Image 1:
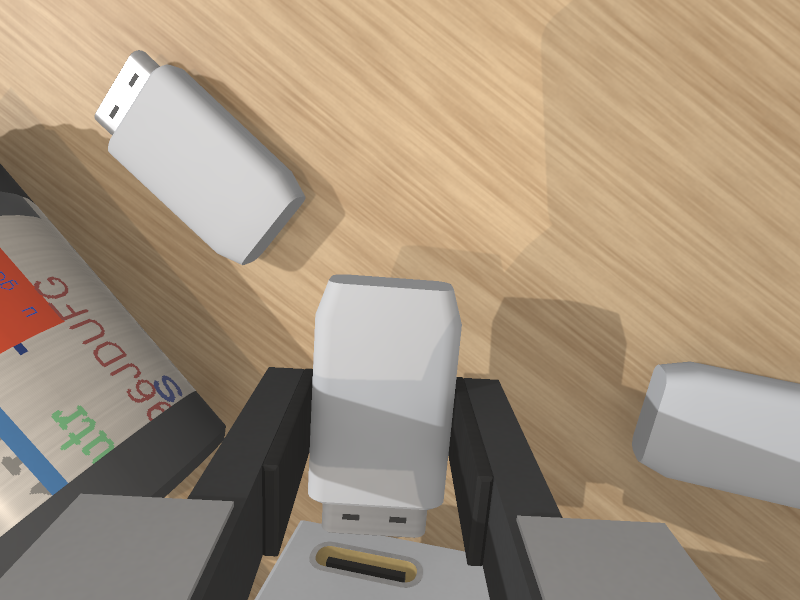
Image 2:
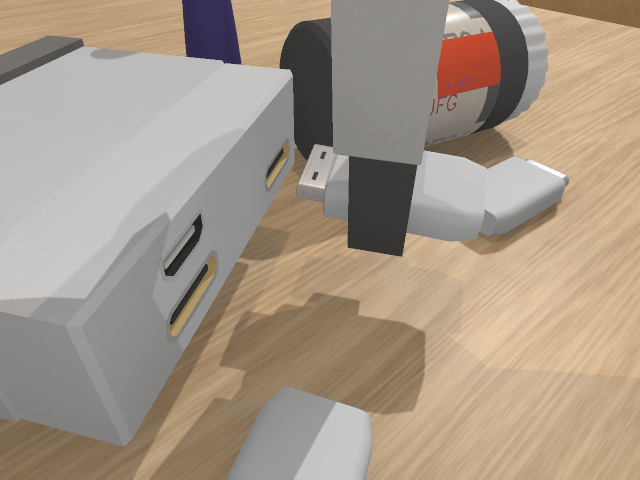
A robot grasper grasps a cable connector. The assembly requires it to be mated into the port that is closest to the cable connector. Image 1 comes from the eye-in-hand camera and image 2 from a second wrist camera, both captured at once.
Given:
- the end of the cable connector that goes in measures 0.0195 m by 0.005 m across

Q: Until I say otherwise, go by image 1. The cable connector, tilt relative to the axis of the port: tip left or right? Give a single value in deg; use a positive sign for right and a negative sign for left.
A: -1
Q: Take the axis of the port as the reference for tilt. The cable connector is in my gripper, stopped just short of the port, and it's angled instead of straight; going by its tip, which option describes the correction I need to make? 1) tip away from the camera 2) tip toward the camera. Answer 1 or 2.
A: 1
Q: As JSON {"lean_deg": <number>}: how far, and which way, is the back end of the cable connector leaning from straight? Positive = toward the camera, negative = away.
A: {"lean_deg": -3}
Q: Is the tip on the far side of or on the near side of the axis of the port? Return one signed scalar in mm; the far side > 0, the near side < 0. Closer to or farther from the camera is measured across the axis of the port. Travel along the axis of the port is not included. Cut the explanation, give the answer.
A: -0.2
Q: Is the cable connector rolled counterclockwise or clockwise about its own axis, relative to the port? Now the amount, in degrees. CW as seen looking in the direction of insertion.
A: counterclockwise, 12°
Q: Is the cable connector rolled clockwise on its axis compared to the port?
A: no
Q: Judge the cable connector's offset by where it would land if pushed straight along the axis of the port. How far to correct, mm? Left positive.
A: 1.1 mm
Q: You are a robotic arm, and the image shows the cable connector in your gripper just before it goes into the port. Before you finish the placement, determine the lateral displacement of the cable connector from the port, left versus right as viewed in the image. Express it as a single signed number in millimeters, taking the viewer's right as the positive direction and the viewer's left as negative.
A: +1.1 mm
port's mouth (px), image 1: (365, 563)
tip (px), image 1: (373, 527)
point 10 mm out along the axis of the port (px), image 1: (368, 519)
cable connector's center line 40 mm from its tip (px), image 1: (388, 322)
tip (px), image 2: (306, 169)
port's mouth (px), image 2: (278, 163)
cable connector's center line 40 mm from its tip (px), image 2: (453, 197)
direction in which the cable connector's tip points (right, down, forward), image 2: [-0.97, -0.20, 0.15]
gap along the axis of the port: 8.5 mm
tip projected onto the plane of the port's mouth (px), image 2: (276, 165)
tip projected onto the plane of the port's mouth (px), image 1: (371, 564)
